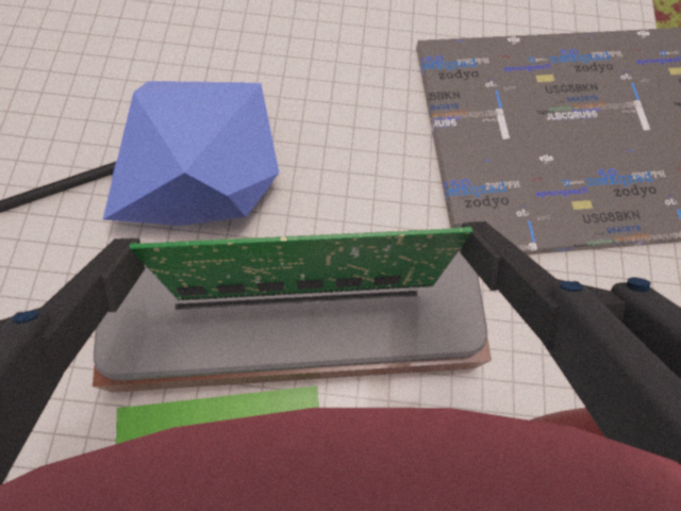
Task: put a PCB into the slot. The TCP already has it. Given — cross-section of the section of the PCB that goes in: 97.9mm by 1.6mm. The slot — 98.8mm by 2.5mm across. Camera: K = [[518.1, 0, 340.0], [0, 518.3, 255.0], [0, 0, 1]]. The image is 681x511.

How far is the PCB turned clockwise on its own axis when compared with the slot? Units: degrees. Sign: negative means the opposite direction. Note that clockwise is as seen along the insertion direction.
0
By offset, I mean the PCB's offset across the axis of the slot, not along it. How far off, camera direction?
0.8 mm too close to the camera.
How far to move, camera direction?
0.8 mm away from the camera.
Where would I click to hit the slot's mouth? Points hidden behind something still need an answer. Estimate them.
[298, 299]
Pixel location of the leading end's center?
[307, 292]
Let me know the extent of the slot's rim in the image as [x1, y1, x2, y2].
[179, 290, 413, 309]
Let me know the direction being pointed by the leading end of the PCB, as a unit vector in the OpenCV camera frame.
[-0.04, 0.35, 0.94]
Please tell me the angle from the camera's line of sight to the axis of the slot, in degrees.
16
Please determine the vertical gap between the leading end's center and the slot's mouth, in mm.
12.7
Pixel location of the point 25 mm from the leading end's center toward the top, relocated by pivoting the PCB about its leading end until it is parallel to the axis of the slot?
[306, 271]
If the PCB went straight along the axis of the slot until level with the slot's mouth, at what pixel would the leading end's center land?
[308, 300]
